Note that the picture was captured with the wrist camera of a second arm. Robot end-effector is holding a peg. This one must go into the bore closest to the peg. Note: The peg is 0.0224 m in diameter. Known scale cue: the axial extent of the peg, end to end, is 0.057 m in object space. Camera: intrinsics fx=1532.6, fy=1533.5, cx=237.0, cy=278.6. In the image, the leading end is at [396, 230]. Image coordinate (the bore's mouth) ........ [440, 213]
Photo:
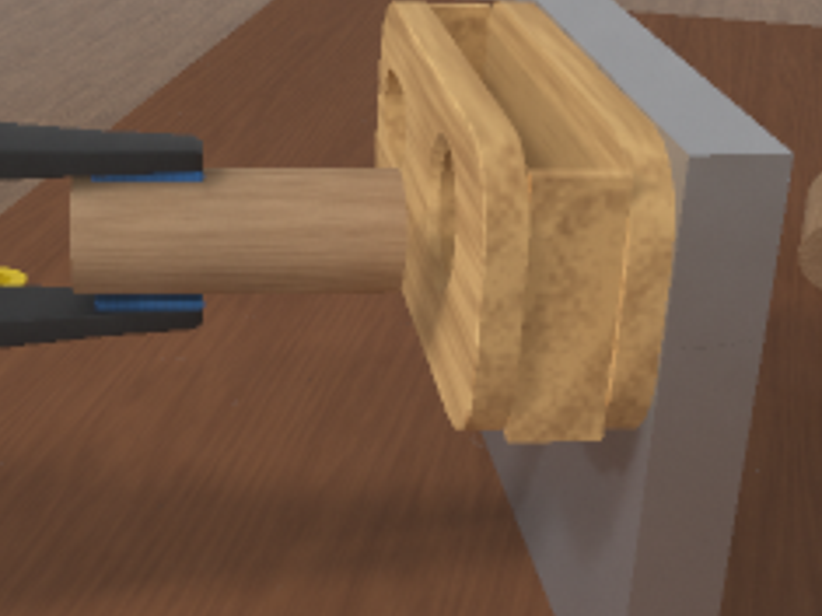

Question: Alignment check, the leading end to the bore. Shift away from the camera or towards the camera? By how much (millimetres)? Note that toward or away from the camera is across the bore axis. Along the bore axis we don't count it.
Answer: Hard to tell from this view: somewhere between 6 mm towards and 9 mm away. I'd look again from closer, or from another side.
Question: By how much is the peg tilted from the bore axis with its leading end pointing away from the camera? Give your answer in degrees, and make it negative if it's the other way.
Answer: 0.3
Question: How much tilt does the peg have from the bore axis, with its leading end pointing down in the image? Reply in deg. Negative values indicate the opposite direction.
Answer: 0.5
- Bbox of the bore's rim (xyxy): [428, 144, 453, 281]
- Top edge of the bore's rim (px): [440, 144]
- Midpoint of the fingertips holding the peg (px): [202, 233]
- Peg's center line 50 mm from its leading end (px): [116, 230]
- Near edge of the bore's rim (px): [453, 212]
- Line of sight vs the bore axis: 79.5°
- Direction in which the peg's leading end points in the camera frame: [1.00, 0.00, 0.06]
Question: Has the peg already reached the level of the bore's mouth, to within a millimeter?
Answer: No
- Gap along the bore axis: 9 mm
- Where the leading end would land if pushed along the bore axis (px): [444, 230]
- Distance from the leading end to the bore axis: 5 mm
